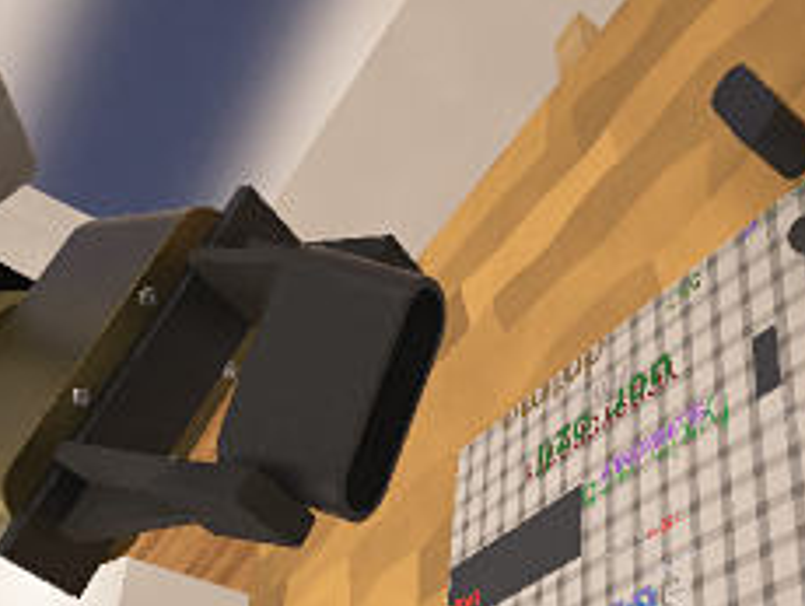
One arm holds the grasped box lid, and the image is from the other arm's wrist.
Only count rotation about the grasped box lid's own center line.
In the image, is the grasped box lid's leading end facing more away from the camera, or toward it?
toward
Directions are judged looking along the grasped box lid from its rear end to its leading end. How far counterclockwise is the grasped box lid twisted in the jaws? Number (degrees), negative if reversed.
-17
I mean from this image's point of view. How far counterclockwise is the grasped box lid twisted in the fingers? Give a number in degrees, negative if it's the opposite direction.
17
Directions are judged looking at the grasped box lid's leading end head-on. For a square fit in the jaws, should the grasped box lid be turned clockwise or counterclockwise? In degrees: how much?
clockwise, 17 degrees
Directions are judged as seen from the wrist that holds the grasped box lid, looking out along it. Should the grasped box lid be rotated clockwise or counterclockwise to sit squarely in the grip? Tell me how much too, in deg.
counterclockwise, 17 degrees
